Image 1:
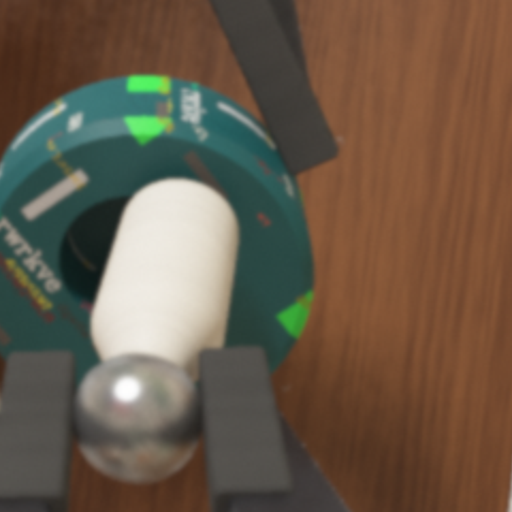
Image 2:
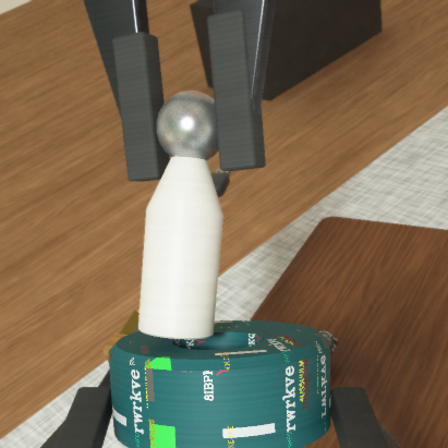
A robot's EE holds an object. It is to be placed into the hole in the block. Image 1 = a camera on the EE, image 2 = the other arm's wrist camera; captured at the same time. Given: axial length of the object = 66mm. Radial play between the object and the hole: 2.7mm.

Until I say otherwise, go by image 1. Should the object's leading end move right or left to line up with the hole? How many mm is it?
left, 9.0 mm
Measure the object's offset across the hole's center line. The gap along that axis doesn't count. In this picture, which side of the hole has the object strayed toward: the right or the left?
It has strayed toward the right.
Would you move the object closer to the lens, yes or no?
No
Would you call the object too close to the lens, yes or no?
Yes
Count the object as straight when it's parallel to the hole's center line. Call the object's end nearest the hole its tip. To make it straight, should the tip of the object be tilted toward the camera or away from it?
The tip should be tilted 4° away from the camera.
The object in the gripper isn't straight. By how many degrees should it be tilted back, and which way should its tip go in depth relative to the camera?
4°, tip away from the camera
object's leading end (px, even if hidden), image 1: [180, 231]
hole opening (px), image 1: [129, 261]
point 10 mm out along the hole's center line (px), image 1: [127, 286]
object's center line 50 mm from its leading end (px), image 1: [143, 390]
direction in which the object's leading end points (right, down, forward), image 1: [0.14, -0.49, 0.86]
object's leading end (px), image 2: [175, 332]
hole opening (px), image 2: [218, 340]
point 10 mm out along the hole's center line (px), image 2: [216, 306]
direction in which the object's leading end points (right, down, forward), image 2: [-0.09, 0.98, 0.16]
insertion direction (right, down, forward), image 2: [0.04, 0.98, 0.18]
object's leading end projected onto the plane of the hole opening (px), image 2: [176, 343]
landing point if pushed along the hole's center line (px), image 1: [180, 223]
